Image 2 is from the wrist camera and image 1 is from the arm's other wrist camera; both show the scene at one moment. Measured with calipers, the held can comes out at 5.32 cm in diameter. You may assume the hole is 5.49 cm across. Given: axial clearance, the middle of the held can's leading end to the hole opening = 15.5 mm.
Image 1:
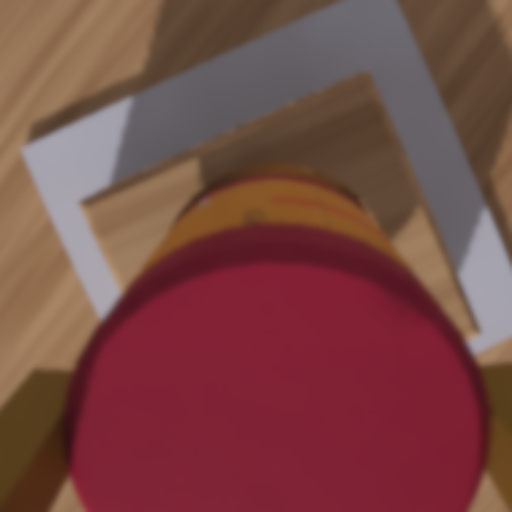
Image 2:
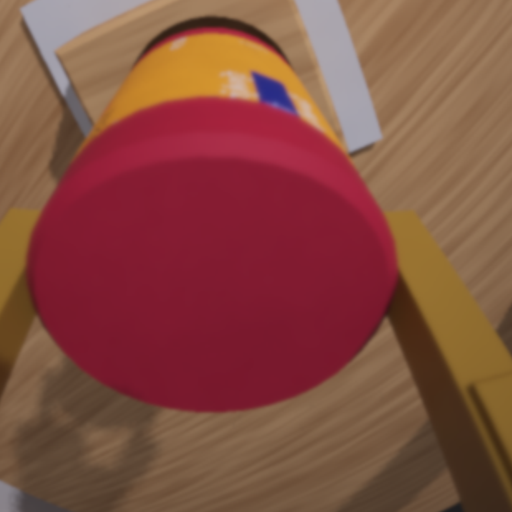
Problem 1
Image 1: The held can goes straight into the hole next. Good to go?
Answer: Yes. It's lined up and straight, so guide it straight in.
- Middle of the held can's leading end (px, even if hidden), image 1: [275, 296]
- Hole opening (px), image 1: [275, 278]
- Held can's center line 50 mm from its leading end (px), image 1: [276, 381]
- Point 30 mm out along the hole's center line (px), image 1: [275, 315]
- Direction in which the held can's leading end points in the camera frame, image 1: [0.00, -0.01, 1.00]
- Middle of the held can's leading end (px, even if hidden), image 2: [212, 120]
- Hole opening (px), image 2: [212, 102]
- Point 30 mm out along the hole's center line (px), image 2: [212, 140]
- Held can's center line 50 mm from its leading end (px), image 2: [211, 216]
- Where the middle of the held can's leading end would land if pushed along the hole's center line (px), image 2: [212, 102]
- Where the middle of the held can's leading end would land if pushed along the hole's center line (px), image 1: [275, 278]
